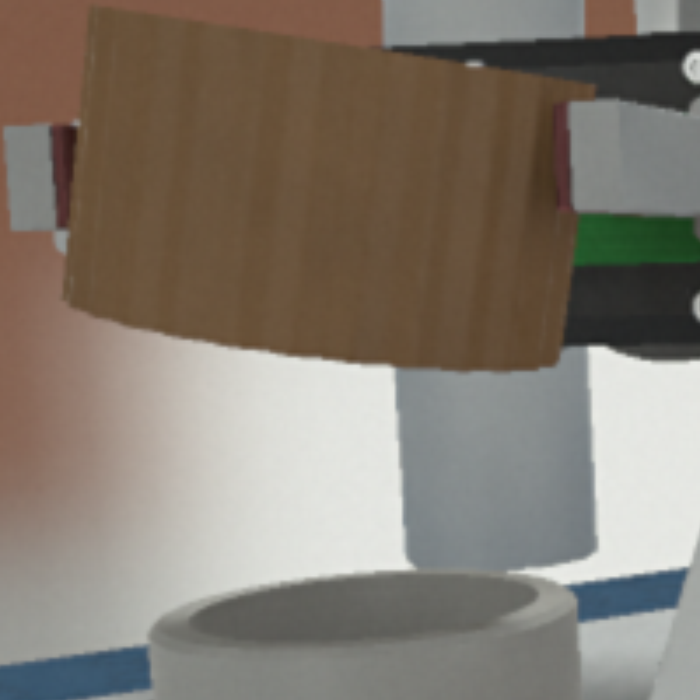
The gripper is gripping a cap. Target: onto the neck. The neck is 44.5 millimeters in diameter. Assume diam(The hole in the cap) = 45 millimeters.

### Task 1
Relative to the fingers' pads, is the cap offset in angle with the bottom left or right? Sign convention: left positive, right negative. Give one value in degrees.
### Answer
11

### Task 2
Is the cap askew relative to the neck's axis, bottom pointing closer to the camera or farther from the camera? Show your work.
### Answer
If it were straight, the cap would be seen about 87° from end-on
It's seen about 83° from end-on
Its upper end leans 87 - 83 = 4° closer to the camera, so its bottom points farther from the camera
Answer: Farther

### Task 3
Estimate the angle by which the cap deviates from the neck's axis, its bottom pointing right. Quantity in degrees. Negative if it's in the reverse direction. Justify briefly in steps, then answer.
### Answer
Bottom at (318, 327)
20 mm back along its center line: (339, 138)
If it were straight, that would be at (303, 135)
The difference has a component of 35.7 px right
At about 9.9 px/mm, that's 35.7 / 9.9 = 3.6 mm
Its upper end leans asin(3.6 / 20) = 10° that way, so its bottom points left
Answer: -10
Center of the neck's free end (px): (366, 605)
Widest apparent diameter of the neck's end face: 412 px
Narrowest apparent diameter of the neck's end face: 73 px
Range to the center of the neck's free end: 23.8 cm
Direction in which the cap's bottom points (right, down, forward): [-0.15, 0.97, 0.16]
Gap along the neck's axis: 29.6 mm
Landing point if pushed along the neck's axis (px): (339, 602)
